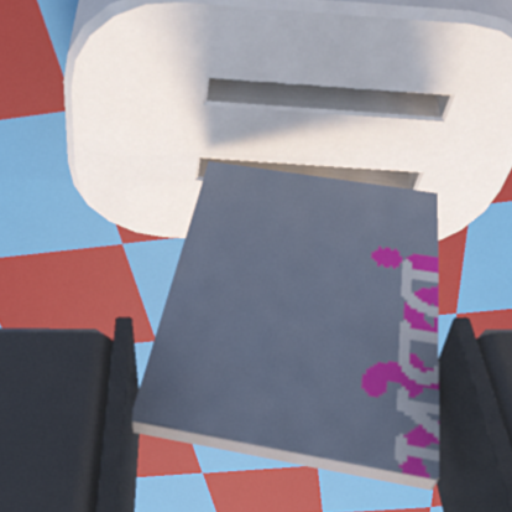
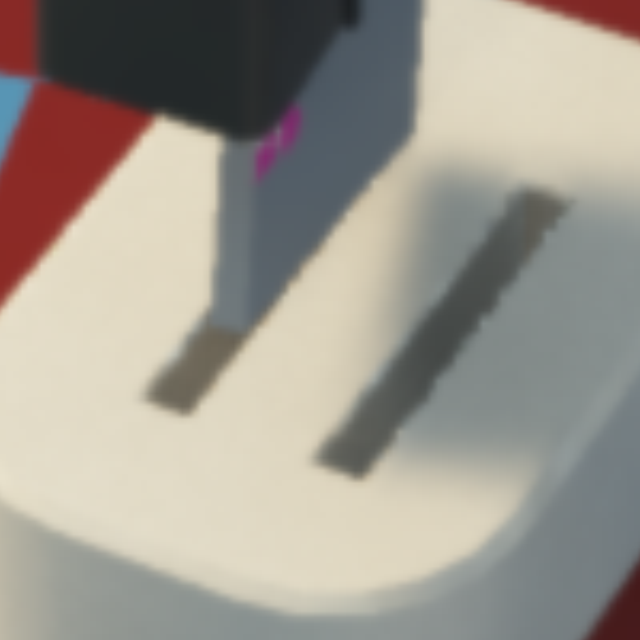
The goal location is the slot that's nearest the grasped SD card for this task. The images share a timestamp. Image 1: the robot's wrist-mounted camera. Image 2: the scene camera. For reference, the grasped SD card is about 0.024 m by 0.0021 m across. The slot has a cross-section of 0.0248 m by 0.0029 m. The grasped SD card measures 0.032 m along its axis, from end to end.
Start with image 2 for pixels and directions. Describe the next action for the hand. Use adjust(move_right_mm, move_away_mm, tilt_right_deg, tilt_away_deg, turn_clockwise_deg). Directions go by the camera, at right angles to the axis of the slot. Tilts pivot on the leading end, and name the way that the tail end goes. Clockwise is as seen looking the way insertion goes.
adjust(-2.3, 1.6, -5, -10, 5)
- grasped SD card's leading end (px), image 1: (319, 182)
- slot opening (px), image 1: (308, 176)
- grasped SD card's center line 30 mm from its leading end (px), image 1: (282, 432)
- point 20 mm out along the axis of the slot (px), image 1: (328, 319)
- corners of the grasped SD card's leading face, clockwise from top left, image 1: (208, 160), (438, 191), (433, 206), (208, 174)
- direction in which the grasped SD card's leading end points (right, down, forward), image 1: [0.21, -0.71, 0.67]
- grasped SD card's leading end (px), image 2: (315, 228)
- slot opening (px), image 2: (274, 266)
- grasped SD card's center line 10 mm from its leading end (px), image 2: (325, 67)
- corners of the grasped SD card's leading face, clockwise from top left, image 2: (381, 126), (416, 135), (245, 336), (209, 326)
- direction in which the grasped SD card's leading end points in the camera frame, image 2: [-0.04, 0.95, 0.31]
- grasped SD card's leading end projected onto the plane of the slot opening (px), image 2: (317, 285)
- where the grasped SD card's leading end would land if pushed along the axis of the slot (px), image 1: (315, 157)

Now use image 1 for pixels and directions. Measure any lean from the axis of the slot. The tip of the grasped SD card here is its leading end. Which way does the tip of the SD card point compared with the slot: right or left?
Right
